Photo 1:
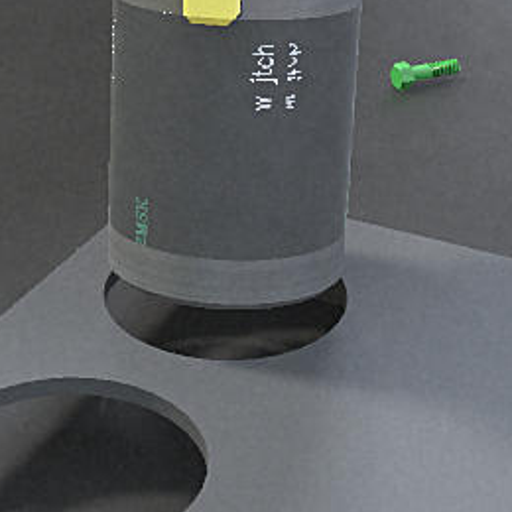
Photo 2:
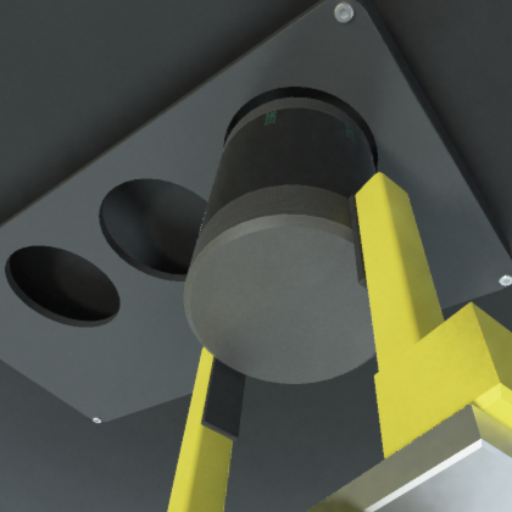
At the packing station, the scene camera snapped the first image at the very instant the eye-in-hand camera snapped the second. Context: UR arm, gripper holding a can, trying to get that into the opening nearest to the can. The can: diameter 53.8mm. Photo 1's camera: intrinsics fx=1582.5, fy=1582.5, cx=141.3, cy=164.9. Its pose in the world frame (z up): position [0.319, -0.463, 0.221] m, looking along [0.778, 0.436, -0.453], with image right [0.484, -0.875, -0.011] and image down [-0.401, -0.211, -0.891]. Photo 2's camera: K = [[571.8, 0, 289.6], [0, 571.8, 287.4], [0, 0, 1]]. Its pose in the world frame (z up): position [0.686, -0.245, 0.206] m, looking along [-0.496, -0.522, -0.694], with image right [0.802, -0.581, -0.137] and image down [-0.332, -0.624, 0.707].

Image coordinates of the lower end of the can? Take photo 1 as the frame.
[224, 268]
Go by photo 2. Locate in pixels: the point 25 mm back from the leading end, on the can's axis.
[295, 204]
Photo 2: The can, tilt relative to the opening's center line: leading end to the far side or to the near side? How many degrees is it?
9° to the far side
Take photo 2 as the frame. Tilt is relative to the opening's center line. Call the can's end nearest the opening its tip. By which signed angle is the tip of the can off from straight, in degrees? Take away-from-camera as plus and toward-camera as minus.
+9°
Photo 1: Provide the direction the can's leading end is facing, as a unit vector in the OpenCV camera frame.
[-0.03, 0.96, 0.29]
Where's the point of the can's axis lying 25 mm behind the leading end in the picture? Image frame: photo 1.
[229, 164]
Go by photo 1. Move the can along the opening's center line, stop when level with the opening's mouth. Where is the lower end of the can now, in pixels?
[224, 292]
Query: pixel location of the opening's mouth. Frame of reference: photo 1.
[225, 292]
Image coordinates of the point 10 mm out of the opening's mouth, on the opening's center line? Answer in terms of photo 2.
[296, 176]
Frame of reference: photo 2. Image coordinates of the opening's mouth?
[299, 160]
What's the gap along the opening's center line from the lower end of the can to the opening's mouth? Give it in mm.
6.3 mm
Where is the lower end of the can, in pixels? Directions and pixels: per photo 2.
[296, 170]
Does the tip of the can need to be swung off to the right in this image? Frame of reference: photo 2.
Yes.
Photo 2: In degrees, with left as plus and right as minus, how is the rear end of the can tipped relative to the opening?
-5°
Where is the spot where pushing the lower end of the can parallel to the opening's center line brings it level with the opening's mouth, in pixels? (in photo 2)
[299, 160]
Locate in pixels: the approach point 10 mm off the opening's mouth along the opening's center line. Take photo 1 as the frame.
[225, 254]
